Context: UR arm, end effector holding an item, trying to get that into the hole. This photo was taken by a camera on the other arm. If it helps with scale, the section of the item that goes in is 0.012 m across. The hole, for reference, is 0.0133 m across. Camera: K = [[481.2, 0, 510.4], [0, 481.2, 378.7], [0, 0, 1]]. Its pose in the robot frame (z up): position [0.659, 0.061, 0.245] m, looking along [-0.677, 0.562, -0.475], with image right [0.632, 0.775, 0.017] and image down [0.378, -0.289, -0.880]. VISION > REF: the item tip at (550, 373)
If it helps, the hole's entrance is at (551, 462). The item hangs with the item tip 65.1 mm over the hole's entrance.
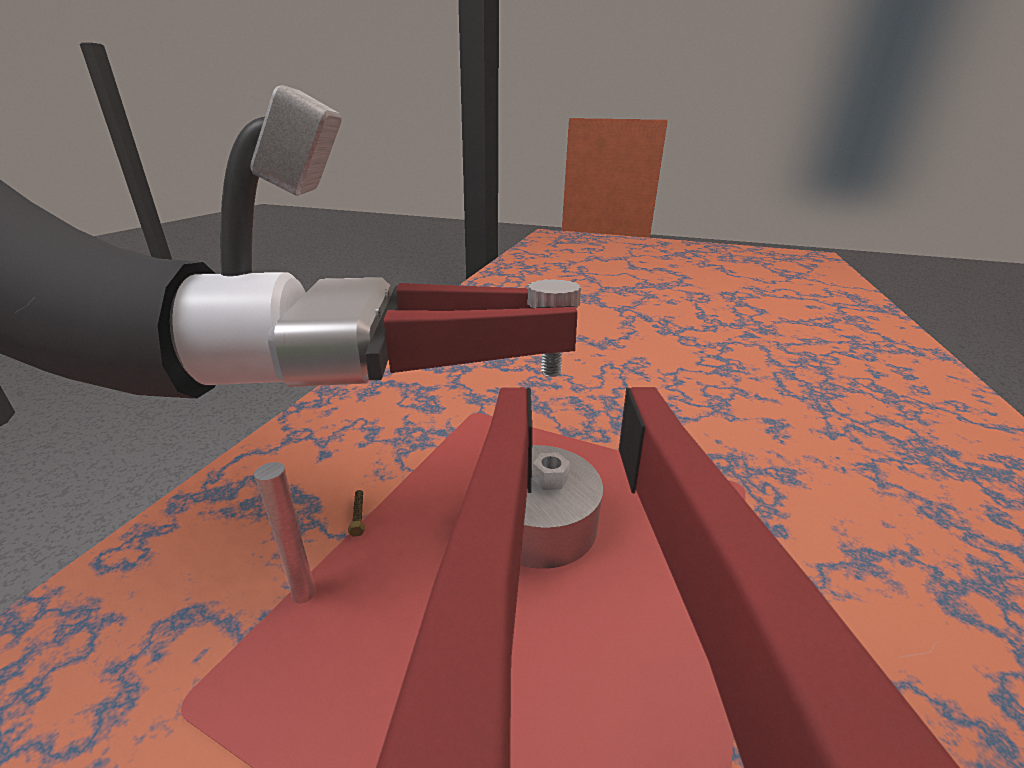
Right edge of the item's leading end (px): (560, 373)
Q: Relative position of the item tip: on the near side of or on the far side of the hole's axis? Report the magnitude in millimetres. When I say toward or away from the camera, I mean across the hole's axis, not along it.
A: 1 mm to the far side
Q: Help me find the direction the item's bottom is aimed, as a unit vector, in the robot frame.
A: [0.04, -0.01, -1.00]
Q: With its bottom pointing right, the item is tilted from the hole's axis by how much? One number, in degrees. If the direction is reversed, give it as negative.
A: +1
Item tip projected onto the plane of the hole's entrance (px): (545, 461)
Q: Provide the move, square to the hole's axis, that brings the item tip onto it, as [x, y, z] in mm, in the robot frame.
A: [3.4, 2.3, 0.0]
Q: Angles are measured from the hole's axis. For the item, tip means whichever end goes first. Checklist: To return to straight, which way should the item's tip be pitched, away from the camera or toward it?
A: The tip should be pitched 2° away from the camera.
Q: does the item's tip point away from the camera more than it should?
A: no
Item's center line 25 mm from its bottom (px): (552, 333)
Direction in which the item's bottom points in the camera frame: [0.00, 0.90, 0.44]
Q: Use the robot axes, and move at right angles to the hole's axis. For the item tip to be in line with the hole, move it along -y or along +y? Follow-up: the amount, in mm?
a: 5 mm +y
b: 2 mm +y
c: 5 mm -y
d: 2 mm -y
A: b
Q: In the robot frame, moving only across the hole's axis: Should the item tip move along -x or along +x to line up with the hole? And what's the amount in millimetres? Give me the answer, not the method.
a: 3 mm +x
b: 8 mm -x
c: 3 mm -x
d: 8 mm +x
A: a
